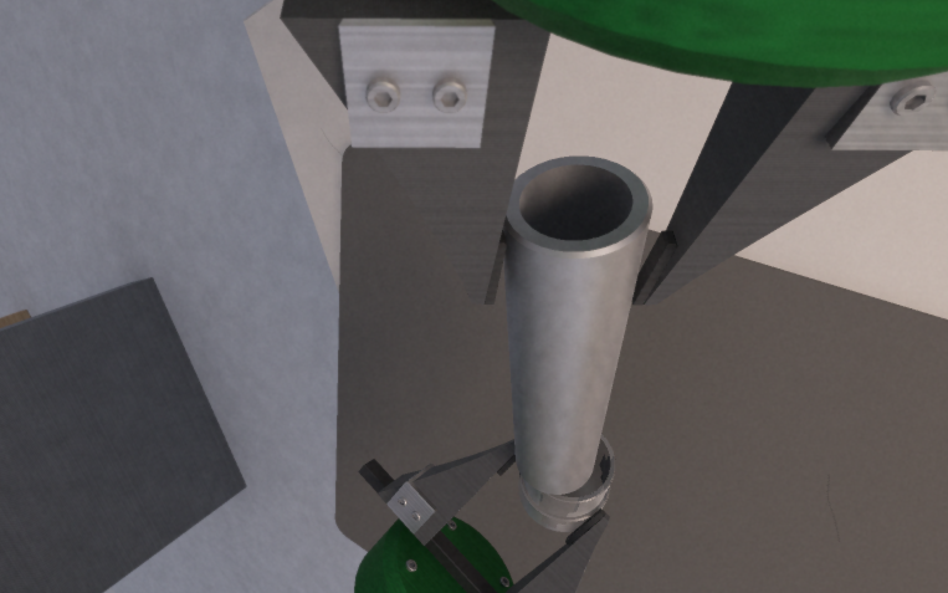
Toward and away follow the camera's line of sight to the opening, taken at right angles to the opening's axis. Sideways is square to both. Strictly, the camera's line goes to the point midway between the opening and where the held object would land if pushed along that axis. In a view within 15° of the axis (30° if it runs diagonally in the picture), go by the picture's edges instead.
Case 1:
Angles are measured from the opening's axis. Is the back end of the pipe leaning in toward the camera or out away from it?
away
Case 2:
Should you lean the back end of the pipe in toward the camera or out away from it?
toward
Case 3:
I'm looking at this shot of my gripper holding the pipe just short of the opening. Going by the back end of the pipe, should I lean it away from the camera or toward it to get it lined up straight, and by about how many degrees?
Toward the camera, 2°
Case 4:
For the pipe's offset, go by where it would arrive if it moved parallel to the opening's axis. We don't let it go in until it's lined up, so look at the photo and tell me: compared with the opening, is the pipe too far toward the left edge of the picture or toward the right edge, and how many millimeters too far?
Toward the left edge, 5.2 mm
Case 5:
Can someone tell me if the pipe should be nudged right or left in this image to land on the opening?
It should be nudged right.
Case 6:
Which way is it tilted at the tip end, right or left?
right
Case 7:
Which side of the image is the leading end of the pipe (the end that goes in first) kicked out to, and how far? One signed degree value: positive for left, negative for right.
-3°
